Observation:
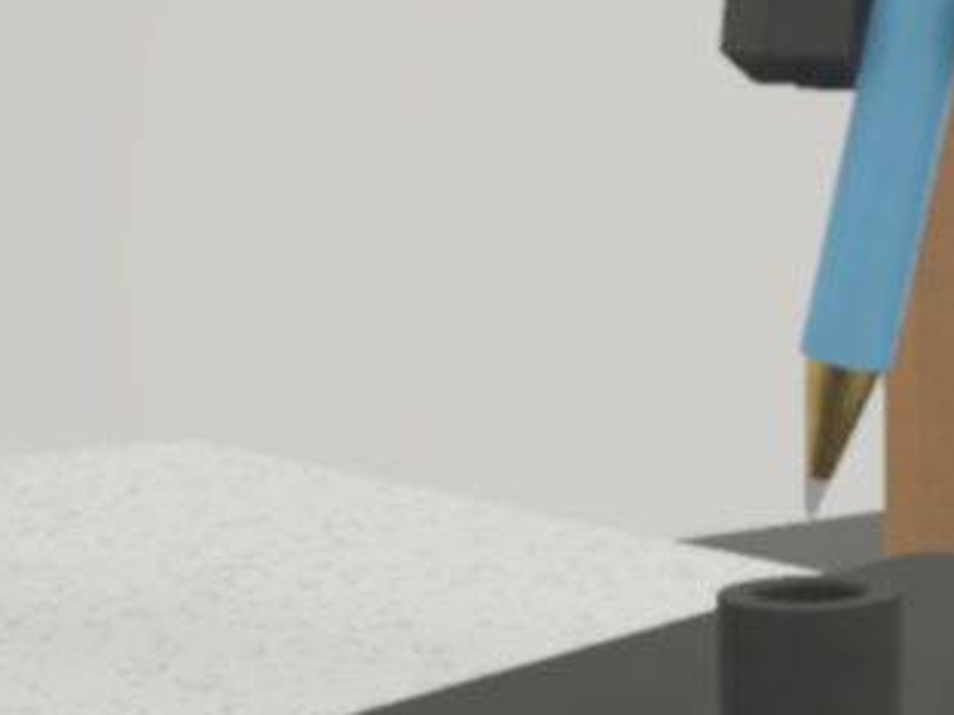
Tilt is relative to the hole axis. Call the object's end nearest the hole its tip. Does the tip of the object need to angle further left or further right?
Further right
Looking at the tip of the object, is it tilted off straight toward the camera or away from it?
Away
